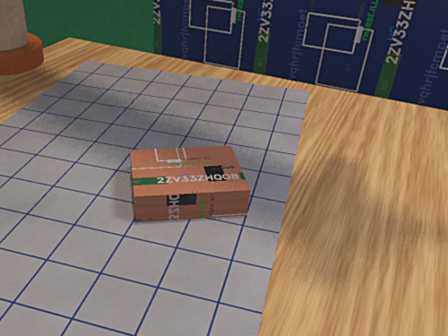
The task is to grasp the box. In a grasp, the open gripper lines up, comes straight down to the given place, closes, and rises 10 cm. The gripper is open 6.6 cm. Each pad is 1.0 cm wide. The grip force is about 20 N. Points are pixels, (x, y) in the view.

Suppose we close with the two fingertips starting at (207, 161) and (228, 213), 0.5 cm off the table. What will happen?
It's held firmly, and lifts cleanly.
